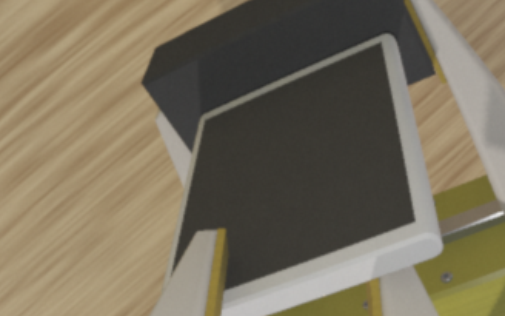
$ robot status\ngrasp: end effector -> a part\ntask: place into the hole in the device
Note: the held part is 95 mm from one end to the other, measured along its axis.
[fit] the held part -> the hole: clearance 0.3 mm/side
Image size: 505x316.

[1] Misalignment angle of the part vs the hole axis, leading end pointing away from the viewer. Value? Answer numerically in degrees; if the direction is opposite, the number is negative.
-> 0
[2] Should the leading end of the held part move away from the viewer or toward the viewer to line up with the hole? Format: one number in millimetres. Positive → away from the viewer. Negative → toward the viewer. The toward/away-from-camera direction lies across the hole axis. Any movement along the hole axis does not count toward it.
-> 0
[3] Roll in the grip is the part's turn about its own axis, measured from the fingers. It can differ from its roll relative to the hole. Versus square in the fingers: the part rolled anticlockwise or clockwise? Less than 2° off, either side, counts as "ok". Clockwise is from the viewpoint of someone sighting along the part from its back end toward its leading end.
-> Anticlockwise
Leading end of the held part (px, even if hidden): [295, 83]
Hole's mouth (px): [296, 82]
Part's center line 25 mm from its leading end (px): [294, 124]
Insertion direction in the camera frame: [0.02, -0.61, 0.79]
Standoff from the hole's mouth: 0 mm
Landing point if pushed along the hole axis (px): [295, 82]
